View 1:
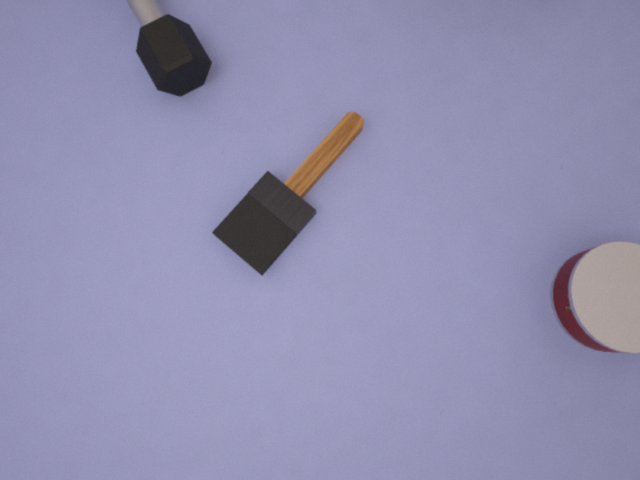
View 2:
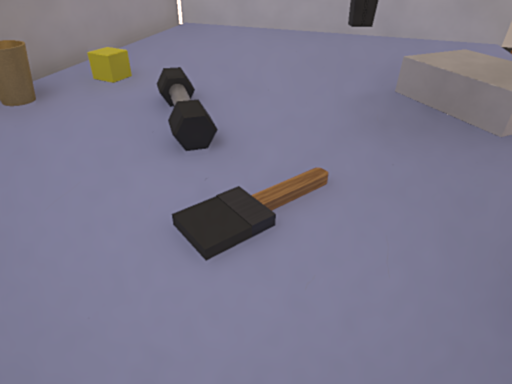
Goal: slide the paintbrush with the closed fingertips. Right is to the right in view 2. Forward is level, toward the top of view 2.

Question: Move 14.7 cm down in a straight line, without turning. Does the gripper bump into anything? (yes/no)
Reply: yes
